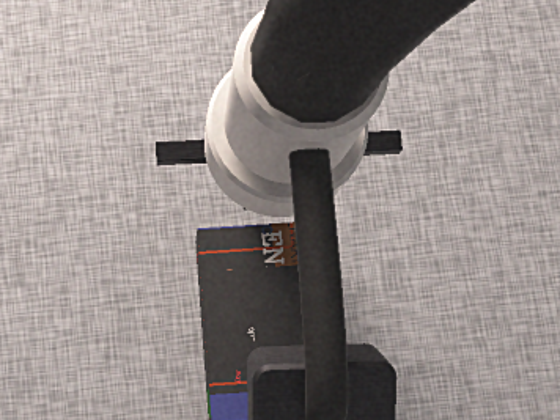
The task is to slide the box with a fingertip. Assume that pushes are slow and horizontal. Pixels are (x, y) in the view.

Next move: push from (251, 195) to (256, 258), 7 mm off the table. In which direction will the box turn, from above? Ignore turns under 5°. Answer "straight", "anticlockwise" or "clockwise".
straight
